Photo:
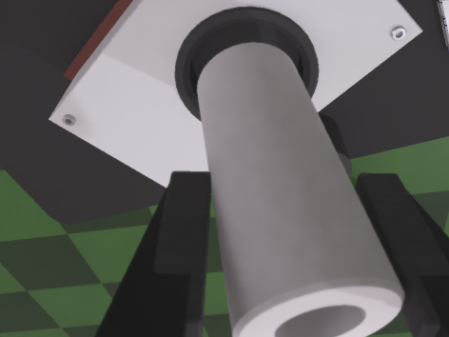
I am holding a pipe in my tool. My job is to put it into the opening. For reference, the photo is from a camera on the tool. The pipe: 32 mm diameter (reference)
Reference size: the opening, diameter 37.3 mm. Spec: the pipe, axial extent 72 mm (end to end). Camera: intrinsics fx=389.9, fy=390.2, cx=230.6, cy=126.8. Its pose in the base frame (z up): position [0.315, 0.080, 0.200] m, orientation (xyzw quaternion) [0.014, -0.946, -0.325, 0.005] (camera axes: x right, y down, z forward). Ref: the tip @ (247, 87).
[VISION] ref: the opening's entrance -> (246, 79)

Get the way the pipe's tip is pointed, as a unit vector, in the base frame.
[0.15, -0.08, -0.98]
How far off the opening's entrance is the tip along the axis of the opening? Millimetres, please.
4 mm
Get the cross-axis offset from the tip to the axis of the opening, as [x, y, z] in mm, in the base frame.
[0.2, -0.3, 0.0]
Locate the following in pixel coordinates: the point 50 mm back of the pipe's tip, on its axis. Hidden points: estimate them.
(288, 221)
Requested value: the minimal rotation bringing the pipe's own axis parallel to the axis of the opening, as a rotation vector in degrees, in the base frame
[5, 9, 0]
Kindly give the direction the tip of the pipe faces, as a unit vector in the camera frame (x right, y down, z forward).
[-0.15, -0.67, 0.73]
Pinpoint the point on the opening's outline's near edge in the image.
(243, 24)
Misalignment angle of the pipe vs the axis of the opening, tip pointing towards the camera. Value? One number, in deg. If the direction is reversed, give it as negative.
6
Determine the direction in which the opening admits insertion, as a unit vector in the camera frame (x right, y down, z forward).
[0.00, -0.62, 0.79]
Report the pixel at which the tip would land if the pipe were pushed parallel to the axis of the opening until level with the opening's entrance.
(247, 80)
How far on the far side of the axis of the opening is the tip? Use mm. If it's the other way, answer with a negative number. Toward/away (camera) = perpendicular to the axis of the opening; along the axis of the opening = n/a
0
